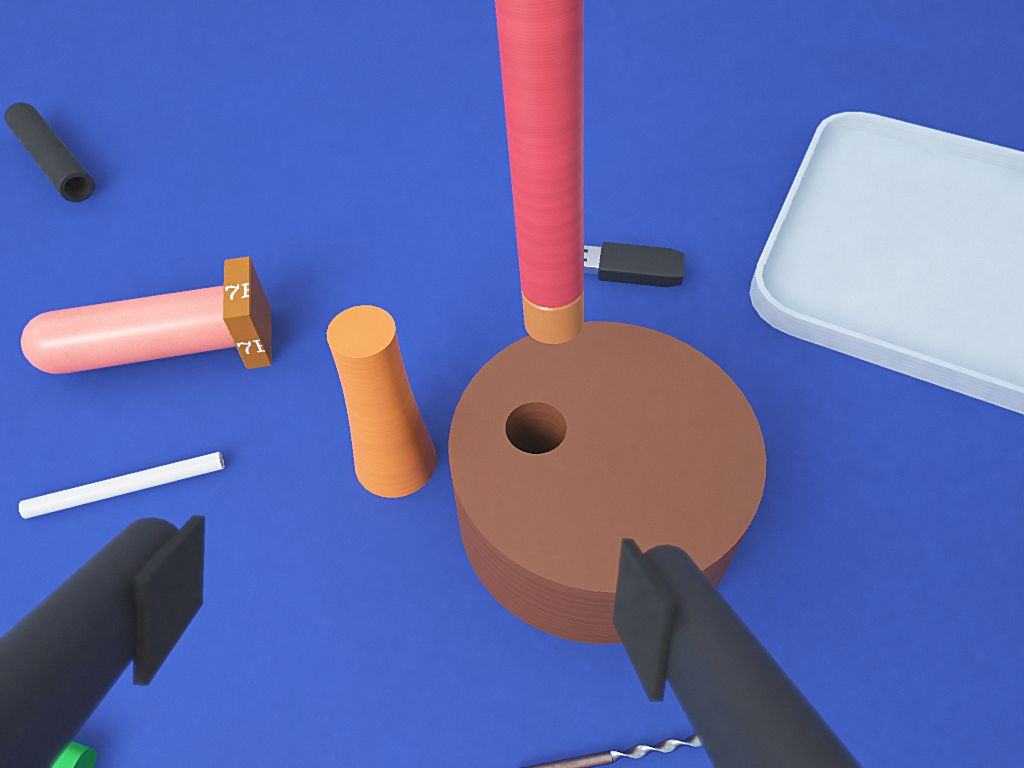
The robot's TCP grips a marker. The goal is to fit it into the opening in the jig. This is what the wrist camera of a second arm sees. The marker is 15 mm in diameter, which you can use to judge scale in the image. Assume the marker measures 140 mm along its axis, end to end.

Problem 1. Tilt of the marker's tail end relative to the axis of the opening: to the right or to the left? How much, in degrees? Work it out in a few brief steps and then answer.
Bottom at [554, 324]
50 mm back along its center line: [546, 159]
If it were straight, that would be at [560, 163]
The difference has a component of 14.3 px to the left
At about 4.92 px/mm, that's 14.3 / 4.92 = 2.9 mm
Its tail end leans asin(2.9 / 50) = 3° that way, so its bottom points to the right
Answer: left, 3°
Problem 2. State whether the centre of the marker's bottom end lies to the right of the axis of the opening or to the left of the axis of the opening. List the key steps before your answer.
Bottom at [554, 324], opening at [536, 427]
Gap along the axis ≈ 43.6 mm
Pushed straight in, it lands at [550, 419]
Its miss has a component of 14.2 px to the right
Scale that way ≈ 3.36 px/mm
Offset = 14.2 / 3.36 = 4.2 mm
Answer: right
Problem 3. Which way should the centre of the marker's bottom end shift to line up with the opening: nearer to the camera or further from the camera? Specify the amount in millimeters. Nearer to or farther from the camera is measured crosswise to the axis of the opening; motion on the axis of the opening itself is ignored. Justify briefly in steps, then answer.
Bottom at [554, 324], opening at [536, 427]
Gap along the axis ≈ 43.6 mm
Pushed straight in, it lands at [550, 419]
Its miss has a component of 8.9 px further from the camera
Scale that way ≈ 2.81 px/mm
Offset = 8.9 / 2.81 = 3.2 mm
Answer: nearer, 3.2 mm
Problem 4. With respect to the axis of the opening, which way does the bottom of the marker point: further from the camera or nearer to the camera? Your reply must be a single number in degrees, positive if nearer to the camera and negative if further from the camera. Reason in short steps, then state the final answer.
Bottom at [554, 324]
50 mm back along its center line: [546, 159]
If it were straight, that would be at [560, 163]
The difference has a component of 4.2 px further from the camera
At about 3.16 px/mm, that's 4.2 / 3.16 = 1.3 mm
Its tail end leans asin(1.3 / 50) = 1° that way, so its bottom points nearer to the camera
Answer: 1
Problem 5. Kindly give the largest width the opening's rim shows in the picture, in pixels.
61 px
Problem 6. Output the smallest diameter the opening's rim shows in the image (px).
51 px
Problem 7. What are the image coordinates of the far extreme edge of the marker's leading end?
[554, 305]
